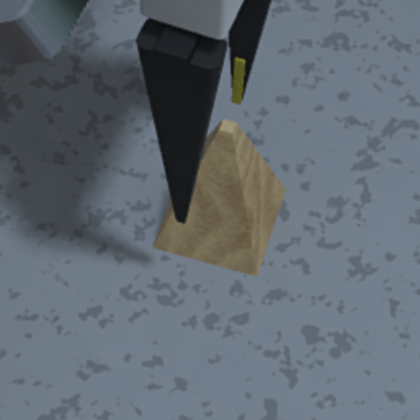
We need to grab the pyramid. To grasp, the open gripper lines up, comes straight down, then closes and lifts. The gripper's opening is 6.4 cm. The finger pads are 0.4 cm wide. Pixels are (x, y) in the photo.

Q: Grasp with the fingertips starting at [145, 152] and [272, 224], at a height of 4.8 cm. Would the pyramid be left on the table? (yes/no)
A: yes
